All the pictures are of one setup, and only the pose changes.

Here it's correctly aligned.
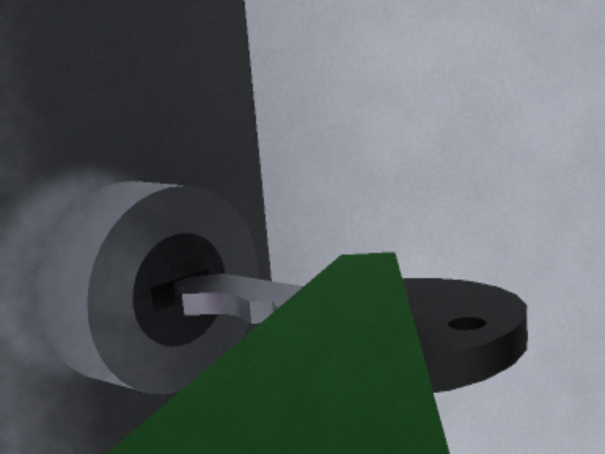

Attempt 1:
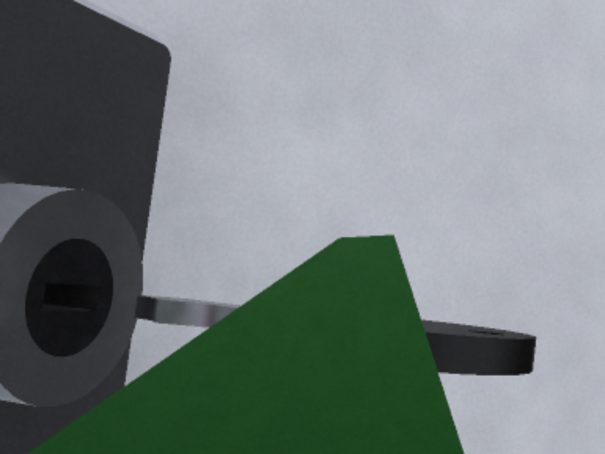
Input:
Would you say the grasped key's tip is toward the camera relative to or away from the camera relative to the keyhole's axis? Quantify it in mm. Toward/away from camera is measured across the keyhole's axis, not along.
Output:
Away, 0.2 mm

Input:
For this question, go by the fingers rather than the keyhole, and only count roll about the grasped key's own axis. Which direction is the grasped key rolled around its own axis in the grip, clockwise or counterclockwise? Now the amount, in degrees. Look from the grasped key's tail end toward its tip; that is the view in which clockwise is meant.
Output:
Clockwise, 19°

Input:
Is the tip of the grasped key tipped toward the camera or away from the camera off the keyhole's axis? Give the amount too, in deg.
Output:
0°
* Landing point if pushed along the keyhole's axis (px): (73, 297)

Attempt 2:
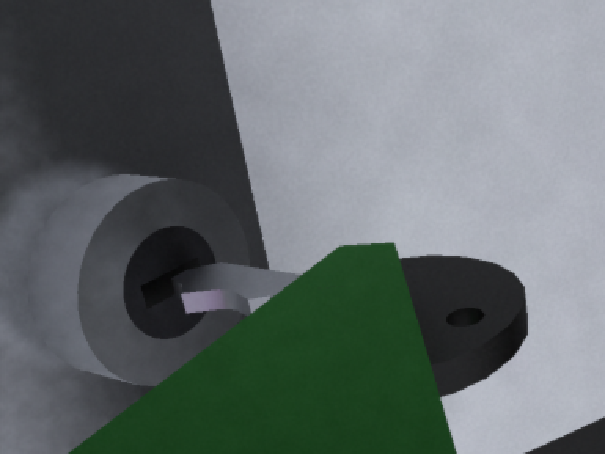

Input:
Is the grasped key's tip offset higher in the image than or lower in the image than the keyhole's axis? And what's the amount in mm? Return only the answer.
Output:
Higher, 0.1 mm

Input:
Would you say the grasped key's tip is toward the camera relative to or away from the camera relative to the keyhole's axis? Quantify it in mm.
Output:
Away, 0.1 mm

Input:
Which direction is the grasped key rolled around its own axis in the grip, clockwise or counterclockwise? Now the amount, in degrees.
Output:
Counterclockwise, 10°

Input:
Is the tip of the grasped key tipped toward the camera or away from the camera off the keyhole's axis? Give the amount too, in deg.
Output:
0°
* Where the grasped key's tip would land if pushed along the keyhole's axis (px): (173, 282)

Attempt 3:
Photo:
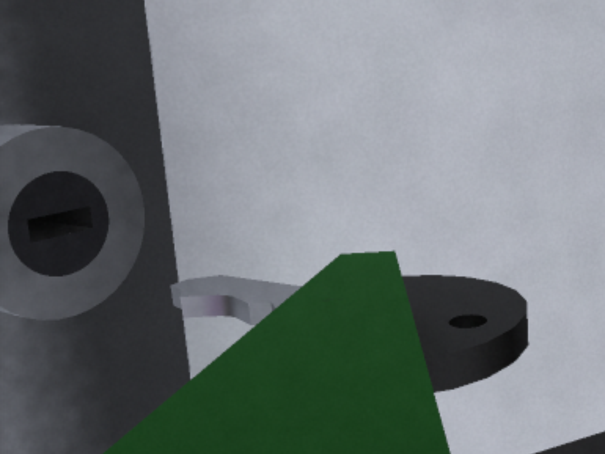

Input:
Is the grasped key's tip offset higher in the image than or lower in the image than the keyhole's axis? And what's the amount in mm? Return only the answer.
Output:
Lower, 6.2 mm

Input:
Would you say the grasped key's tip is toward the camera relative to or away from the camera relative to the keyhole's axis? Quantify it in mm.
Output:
Away, 3.6 mm

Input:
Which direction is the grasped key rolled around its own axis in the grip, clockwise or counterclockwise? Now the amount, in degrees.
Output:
Counterclockwise, 1°

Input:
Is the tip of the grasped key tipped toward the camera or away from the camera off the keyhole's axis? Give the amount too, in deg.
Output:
Toward, 2°
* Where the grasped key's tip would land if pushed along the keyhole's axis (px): (74, 271)

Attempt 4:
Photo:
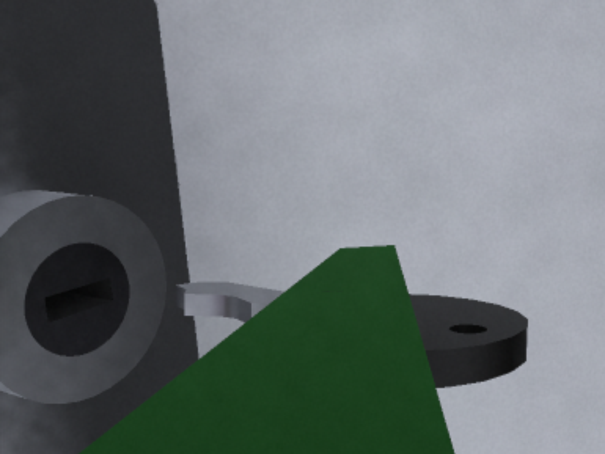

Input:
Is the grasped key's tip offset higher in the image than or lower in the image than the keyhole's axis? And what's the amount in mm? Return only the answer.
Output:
Higher, 3.2 mm

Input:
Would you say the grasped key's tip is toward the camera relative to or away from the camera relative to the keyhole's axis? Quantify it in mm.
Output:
Away, 6.3 mm

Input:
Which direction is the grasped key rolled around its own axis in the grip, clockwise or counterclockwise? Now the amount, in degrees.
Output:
Clockwise, 8°

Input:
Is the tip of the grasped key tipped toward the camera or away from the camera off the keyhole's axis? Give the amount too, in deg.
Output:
0°
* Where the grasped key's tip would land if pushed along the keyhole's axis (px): (126, 283)

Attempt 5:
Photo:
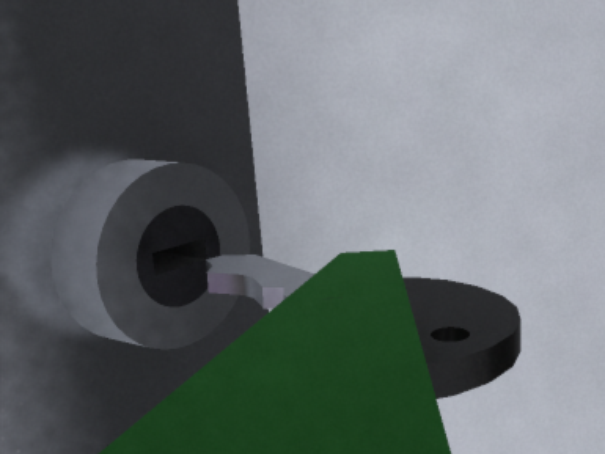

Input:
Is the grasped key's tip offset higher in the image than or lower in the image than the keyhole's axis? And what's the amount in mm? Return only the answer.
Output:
Lower, 0.8 mm

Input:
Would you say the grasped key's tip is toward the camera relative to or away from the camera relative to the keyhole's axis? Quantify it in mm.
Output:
Toward, 3.5 mm

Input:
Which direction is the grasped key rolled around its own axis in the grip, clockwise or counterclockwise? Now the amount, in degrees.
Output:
0°

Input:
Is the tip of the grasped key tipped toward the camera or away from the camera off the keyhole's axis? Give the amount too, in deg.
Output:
Away, 9°
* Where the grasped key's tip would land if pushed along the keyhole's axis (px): (159, 258)

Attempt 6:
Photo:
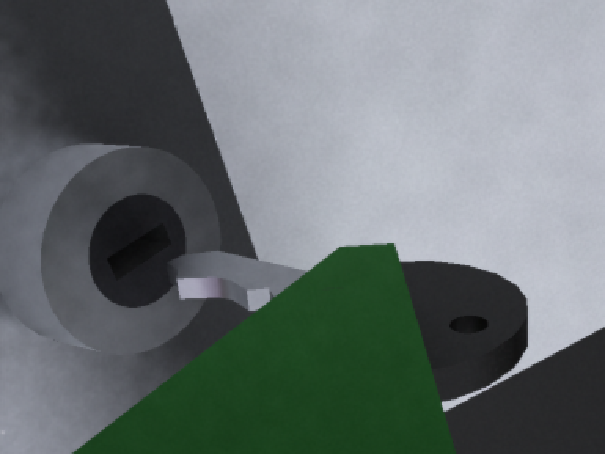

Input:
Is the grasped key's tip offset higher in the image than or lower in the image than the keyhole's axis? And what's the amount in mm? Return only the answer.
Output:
Lower, 1.5 mm

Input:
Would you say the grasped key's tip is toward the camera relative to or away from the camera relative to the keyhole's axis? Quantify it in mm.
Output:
Away, 1.5 mm

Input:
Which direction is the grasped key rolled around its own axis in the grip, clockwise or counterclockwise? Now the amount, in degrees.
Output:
Counterclockwise, 7°

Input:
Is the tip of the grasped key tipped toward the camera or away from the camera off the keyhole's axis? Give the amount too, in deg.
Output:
Toward, 3°
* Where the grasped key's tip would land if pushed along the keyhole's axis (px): (147, 264)
